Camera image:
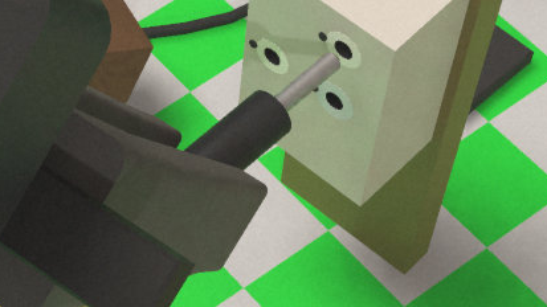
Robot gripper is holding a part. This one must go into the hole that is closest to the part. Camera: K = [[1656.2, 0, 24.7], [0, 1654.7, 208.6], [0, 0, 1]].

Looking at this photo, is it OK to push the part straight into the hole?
Yes. It's lined up and straight, so guide it straight in.
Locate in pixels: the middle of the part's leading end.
(334, 59)
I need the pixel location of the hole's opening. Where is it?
(343, 49)
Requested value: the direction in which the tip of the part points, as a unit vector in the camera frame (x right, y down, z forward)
[0.73, -0.59, 0.34]
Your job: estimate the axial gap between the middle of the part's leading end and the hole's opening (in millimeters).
2.6 mm
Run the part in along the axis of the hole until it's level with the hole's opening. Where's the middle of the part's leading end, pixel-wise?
(343, 51)
